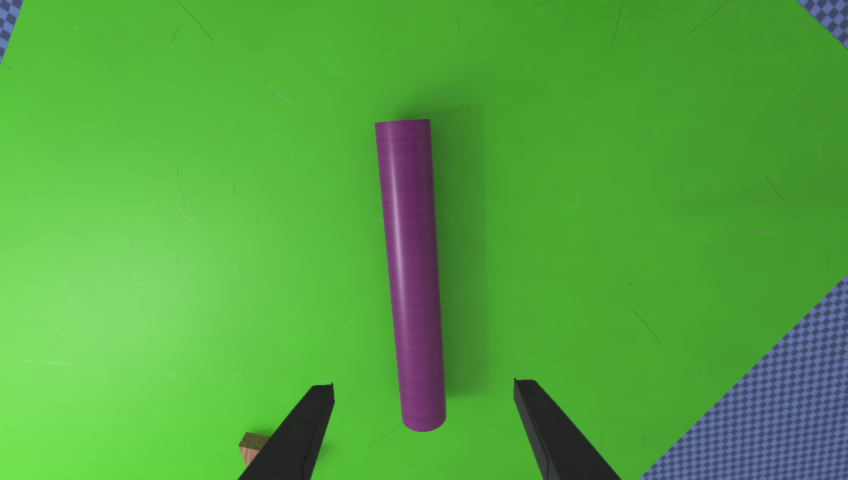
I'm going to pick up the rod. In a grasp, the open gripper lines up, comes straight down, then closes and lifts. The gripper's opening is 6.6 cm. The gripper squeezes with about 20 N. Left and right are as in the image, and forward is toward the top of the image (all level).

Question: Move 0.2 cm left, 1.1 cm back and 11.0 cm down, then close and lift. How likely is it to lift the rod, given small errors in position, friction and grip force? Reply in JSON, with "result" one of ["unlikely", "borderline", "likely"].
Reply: {"result": "unlikely"}
